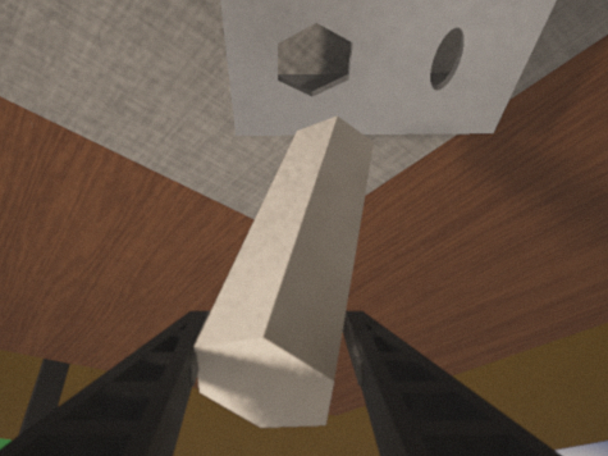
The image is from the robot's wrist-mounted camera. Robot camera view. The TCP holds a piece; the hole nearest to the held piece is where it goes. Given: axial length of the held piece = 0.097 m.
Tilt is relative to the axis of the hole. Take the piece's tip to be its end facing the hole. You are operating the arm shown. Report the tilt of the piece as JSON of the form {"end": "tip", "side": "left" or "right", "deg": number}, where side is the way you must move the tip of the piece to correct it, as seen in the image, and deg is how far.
{"end": "tip", "side": "left", "deg": 12}

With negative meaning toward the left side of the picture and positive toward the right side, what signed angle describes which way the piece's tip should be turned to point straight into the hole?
-12°

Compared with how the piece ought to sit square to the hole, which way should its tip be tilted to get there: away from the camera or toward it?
Toward it

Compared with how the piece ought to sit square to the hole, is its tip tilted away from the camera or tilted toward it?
Away from the camera

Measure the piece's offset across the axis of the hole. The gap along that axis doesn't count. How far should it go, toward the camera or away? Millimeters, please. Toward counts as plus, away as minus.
+13.6 mm

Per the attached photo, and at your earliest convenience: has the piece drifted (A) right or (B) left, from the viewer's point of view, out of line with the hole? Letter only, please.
A

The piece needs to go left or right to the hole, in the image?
Left

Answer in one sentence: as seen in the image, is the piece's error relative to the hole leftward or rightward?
Its error is rightward.
